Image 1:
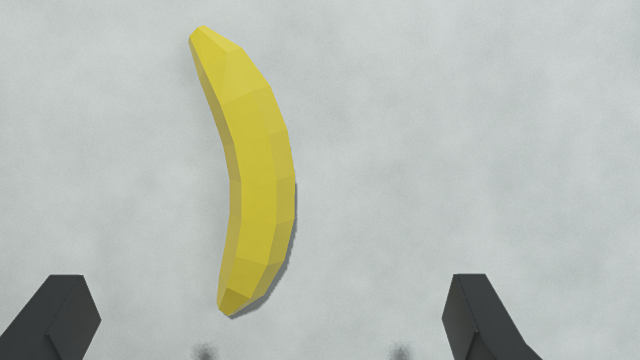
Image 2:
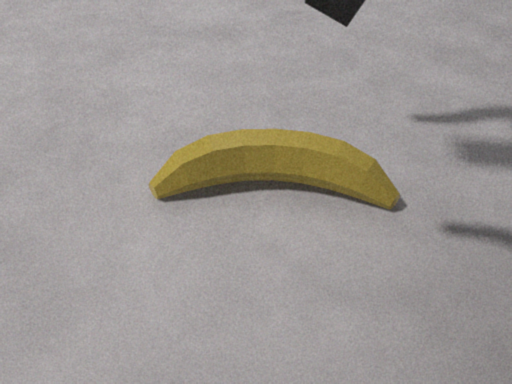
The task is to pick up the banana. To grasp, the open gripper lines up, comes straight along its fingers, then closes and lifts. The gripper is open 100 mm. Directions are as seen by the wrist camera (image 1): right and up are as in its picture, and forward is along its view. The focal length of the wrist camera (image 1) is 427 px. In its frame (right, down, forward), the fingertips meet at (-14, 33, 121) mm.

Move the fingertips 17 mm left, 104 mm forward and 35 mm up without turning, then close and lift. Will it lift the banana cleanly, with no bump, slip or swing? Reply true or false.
true

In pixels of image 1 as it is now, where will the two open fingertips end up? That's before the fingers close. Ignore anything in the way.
(165, 175) and (356, 176)

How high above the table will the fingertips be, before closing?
13 mm
